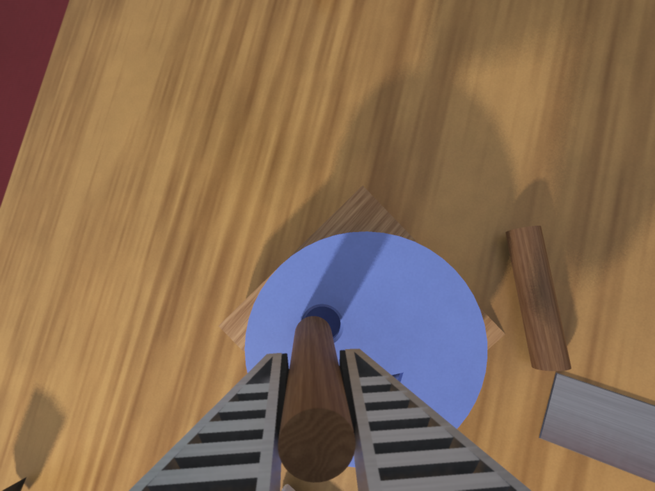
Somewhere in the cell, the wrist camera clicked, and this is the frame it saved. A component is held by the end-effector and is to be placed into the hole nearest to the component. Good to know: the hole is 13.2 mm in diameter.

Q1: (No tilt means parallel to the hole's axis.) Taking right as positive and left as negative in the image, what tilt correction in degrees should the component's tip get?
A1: 5.2°

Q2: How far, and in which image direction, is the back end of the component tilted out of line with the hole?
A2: 5.2° to the right

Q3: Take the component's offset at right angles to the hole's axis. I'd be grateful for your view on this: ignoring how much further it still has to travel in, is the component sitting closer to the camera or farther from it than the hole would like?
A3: farther

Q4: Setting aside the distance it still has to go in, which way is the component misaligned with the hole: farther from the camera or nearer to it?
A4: Farther

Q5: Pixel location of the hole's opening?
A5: (322, 325)

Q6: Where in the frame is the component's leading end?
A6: (313, 334)

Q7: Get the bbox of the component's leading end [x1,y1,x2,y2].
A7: [294, 316, 331, 352]

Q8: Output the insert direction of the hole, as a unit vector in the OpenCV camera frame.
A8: [0.04, -0.06, 1.00]

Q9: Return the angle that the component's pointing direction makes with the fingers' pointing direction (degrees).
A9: 28.1°

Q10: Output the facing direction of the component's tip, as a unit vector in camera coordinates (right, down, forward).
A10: [-0.05, -0.06, 1.00]

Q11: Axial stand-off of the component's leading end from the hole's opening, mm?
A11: 2.1 mm

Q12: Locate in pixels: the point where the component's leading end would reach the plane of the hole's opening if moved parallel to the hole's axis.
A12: (313, 332)

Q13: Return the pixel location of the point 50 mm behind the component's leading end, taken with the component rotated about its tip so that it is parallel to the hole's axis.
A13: (291, 422)

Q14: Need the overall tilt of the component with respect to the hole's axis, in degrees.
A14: 5.3°
